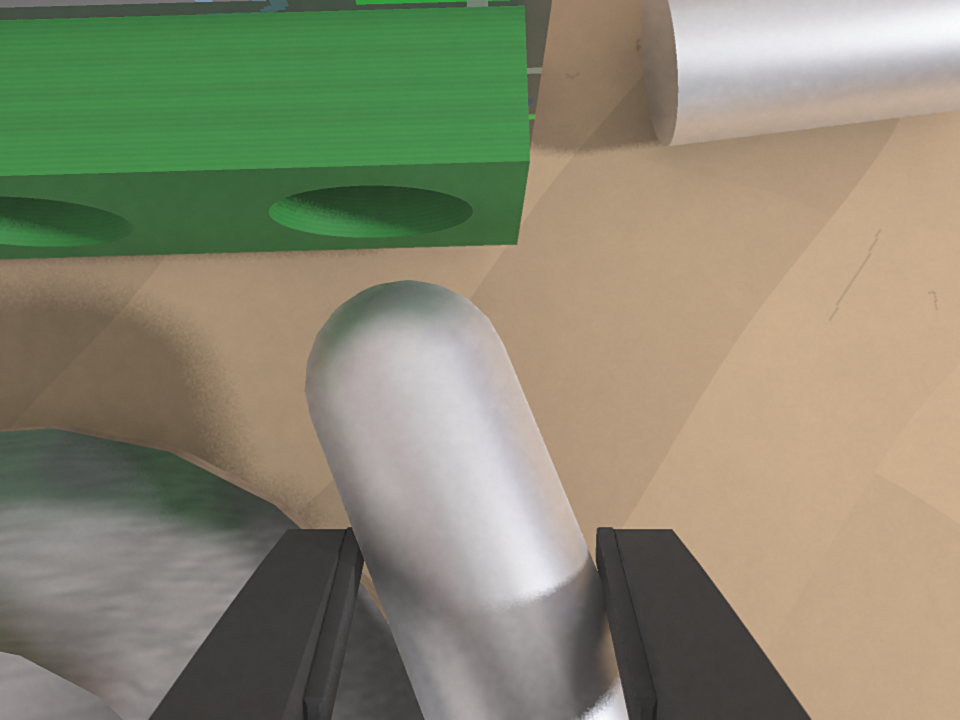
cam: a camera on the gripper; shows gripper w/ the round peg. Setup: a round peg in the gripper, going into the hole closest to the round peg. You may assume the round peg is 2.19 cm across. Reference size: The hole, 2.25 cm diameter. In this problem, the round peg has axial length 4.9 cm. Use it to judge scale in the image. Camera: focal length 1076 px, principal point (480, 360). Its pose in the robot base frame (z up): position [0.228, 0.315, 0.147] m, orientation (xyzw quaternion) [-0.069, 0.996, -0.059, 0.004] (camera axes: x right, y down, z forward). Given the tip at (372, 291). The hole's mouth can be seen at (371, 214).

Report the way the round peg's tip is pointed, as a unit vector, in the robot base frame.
[0.50, -0.87, -0.05]

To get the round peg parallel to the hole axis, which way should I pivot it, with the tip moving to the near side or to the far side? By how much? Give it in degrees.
Near side, 5 degrees

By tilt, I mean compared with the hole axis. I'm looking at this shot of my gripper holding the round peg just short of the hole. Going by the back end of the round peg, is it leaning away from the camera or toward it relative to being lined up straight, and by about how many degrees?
Toward the camera, 5°

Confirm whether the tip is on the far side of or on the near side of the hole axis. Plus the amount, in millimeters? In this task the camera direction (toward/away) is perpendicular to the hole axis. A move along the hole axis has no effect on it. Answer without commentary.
Near side, 2.1 mm

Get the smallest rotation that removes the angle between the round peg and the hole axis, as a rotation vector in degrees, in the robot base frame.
[-3, 0, -20]

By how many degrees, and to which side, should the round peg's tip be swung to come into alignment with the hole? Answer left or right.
20 degrees, right

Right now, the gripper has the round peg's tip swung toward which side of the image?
Left

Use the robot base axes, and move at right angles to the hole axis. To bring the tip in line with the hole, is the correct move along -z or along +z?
-z

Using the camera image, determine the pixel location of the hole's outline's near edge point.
(371, 185)

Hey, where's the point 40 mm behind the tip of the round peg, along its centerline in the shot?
(513, 646)

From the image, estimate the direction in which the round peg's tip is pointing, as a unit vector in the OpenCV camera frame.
[-0.37, -0.91, 0.16]

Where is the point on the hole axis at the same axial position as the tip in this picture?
(373, 295)
